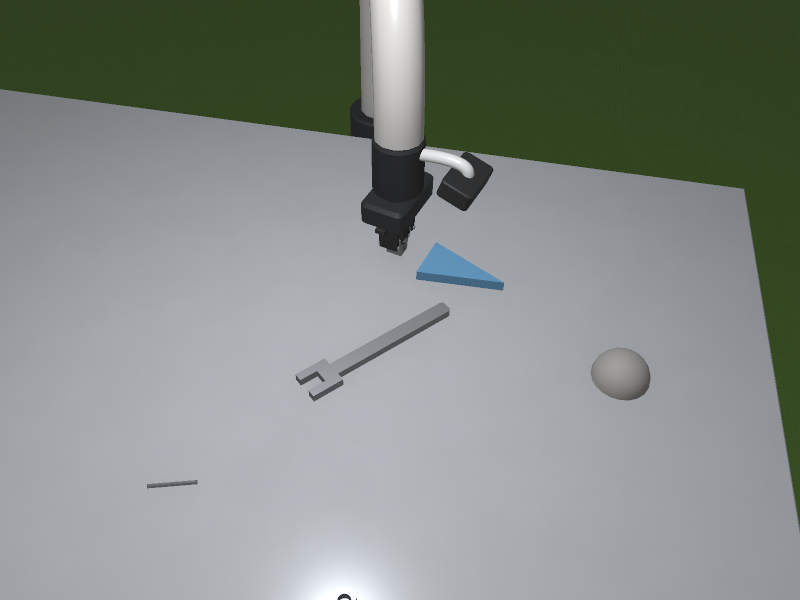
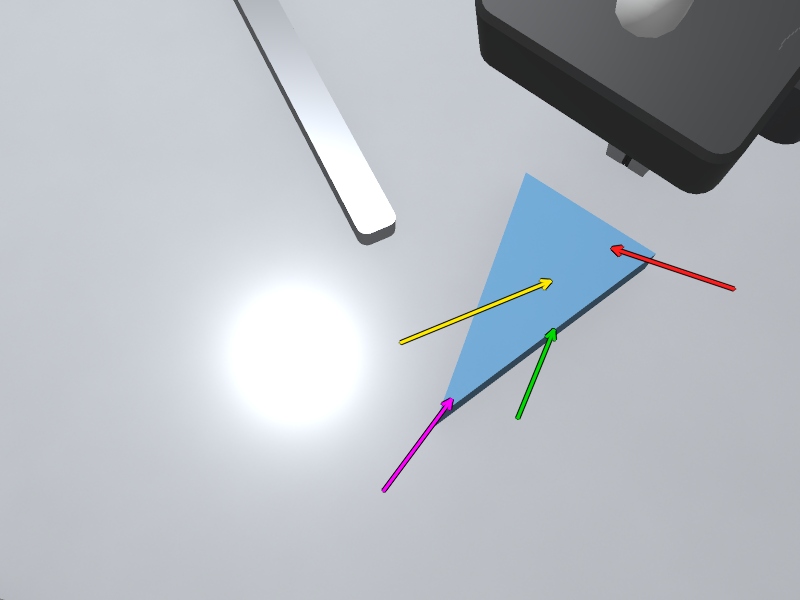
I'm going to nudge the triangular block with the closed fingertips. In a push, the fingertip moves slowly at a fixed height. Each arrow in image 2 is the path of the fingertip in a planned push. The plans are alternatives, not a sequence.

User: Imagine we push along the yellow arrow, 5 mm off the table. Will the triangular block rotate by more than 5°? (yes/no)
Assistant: yes

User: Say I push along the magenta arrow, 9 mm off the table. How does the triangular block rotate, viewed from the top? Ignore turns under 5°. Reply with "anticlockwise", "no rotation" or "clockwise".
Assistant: no rotation
